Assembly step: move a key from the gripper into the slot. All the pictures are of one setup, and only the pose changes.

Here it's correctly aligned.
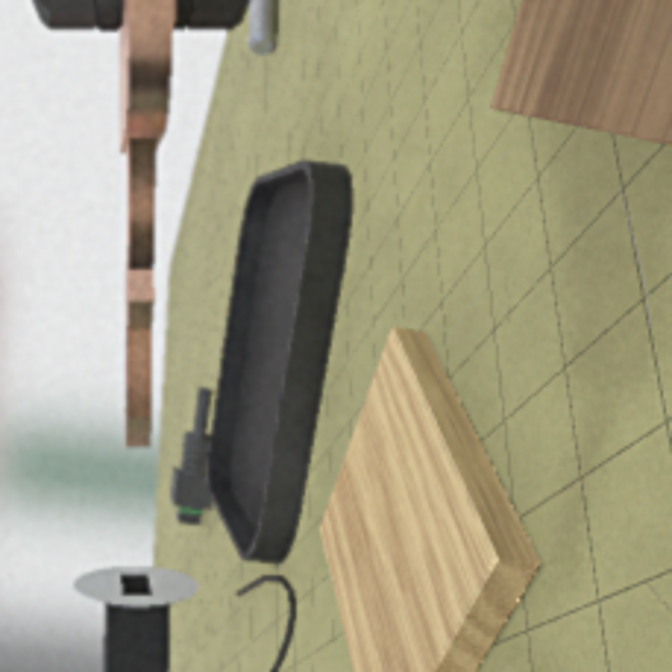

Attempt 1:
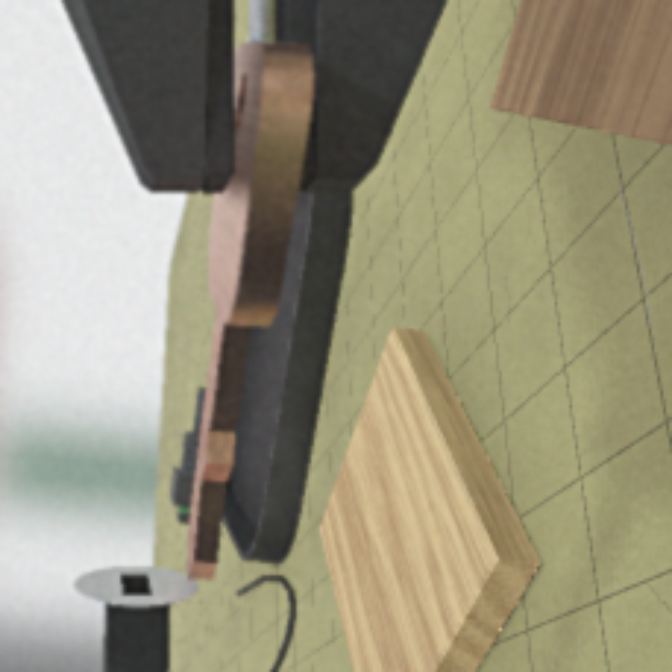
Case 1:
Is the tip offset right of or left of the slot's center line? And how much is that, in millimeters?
Right, 6 mm

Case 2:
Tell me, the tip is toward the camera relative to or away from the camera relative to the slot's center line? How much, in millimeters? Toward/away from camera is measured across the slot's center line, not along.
Away, 2 mm

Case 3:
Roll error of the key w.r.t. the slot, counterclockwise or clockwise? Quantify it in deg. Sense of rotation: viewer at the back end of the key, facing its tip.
Clockwise, 1 degree
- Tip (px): [199, 574]
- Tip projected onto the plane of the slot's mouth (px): [199, 579]

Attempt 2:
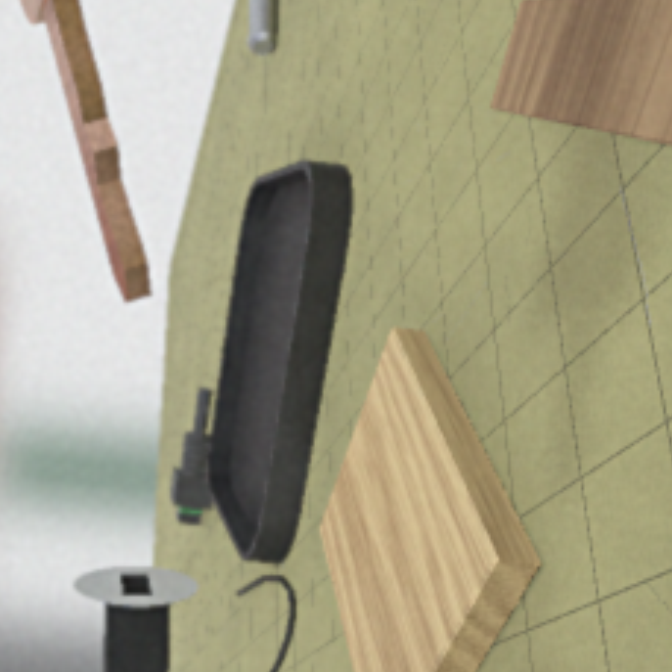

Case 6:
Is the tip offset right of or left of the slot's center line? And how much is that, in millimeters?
0 mm

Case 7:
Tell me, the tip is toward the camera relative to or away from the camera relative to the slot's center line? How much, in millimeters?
Away, 3 mm

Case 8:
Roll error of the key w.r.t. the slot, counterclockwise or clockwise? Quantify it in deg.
Counterclockwise, 10 degrees
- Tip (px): [138, 299]
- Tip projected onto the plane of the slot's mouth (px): [134, 574]

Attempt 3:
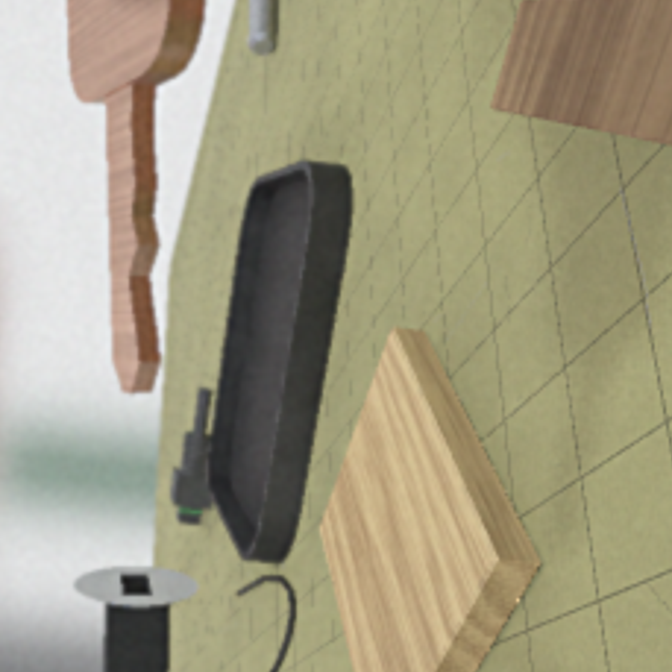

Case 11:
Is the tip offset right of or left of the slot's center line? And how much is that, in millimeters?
0 mm

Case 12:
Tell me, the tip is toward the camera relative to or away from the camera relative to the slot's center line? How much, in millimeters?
Away, 2 mm

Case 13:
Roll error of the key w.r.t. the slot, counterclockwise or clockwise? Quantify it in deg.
Counterclockwise, 24 degrees
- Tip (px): [137, 392]
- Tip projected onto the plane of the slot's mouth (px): [134, 577]

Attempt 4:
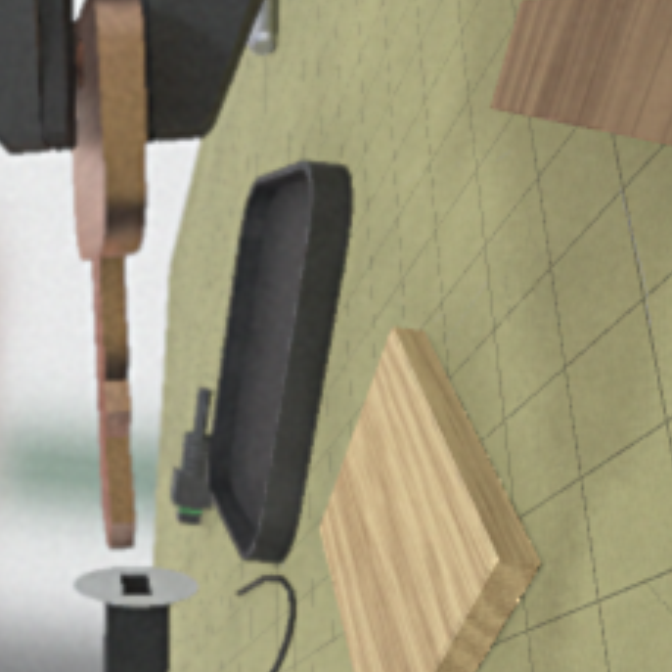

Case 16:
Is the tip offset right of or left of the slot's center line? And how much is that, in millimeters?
Left, 2 mm

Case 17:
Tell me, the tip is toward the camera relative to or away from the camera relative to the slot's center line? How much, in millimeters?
Toward, 1 mm

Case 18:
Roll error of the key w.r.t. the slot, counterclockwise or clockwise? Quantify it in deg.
Counterclockwise, 7 degrees
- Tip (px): [120, 547]
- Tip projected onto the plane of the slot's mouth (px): [119, 586]

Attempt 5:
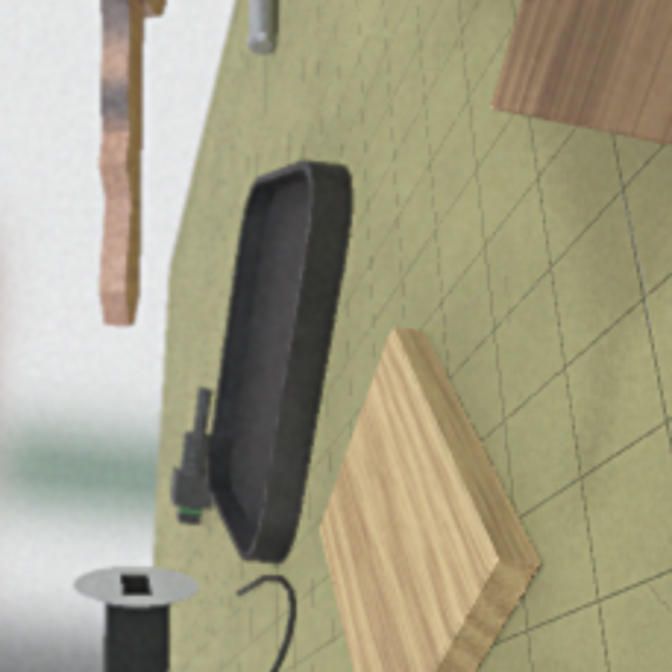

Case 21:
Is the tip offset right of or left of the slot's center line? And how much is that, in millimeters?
Left, 2 mm

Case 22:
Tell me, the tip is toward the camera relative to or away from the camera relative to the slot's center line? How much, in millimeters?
Toward, 2 mm

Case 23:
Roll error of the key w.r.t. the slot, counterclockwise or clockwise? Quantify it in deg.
Clockwise, 18 degrees
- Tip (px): [119, 326]
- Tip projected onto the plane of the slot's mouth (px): [117, 590]

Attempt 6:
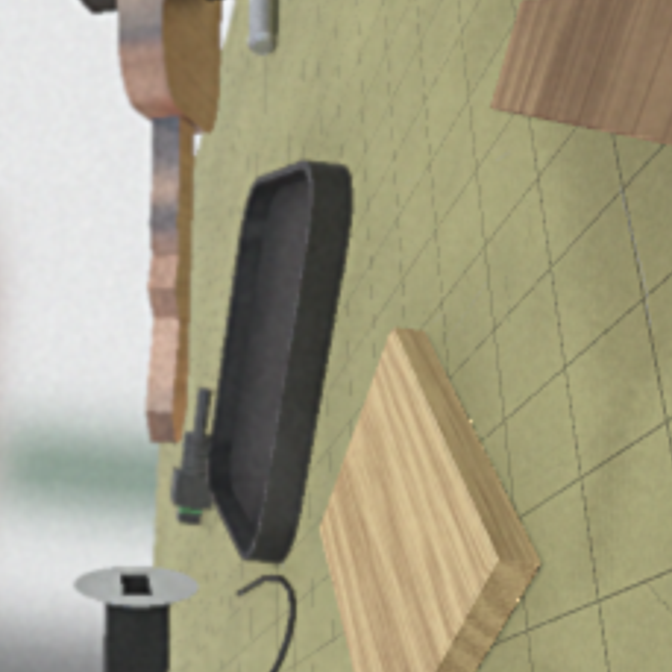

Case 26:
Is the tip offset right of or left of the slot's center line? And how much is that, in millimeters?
Right, 3 mm

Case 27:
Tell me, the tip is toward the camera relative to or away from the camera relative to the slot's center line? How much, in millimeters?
Toward, 4 mm

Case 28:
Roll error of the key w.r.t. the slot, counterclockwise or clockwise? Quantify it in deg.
Clockwise, 20 degrees
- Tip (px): [165, 441]
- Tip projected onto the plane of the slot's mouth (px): [162, 597]

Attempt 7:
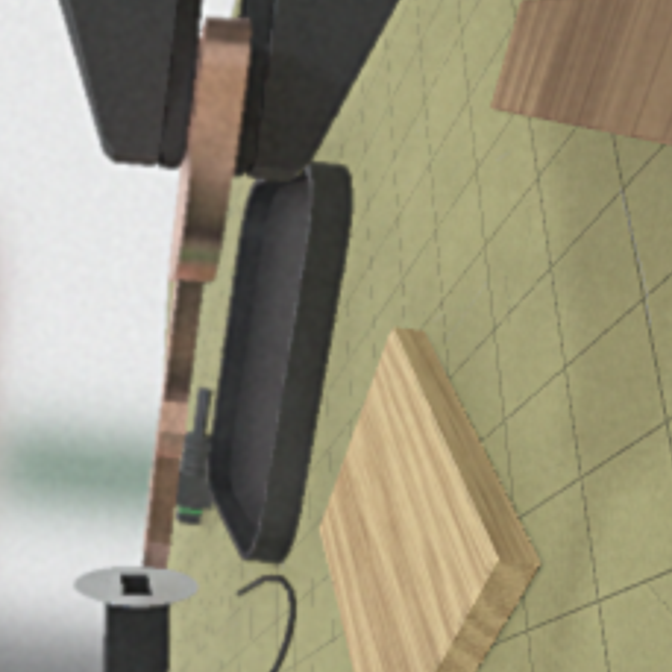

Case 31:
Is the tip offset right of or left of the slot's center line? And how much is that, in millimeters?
Right, 2 mm

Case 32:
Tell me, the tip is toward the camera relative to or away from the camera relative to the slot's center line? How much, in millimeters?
0 mm

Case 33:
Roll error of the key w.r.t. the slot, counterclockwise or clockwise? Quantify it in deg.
Clockwise, 3 degrees
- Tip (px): [153, 565]
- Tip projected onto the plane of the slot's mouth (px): [153, 586]
